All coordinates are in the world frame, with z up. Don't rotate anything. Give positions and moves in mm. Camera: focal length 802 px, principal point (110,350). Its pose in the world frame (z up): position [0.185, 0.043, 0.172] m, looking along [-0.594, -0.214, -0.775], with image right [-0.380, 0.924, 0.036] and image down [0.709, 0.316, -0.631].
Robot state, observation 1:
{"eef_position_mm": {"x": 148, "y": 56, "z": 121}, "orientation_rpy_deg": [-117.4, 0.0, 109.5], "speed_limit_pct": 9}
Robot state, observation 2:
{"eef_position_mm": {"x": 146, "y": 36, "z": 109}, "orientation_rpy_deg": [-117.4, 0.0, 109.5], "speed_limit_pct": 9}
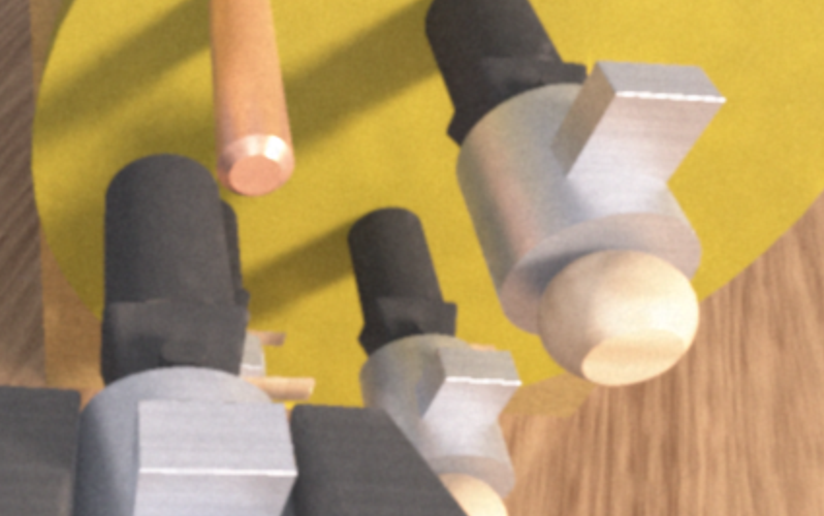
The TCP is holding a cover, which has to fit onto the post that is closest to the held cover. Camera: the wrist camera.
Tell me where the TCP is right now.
{"x": 146, "y": 36, "z": 109}
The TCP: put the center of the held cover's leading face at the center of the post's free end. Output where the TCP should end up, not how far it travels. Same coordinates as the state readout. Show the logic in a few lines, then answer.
Now at {"x": 146, "y": 36, "z": 109}
Move by {"x": -4, "y": 10, "z": 4}
x: 146 - 4 = 142
y: 36 + 10 = 46
z: 109 + 4 = 113
=> {"x": 142, "y": 46, "z": 113}
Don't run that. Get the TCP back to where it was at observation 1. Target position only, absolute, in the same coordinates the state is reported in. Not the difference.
{"x": 148, "y": 56, "z": 121}
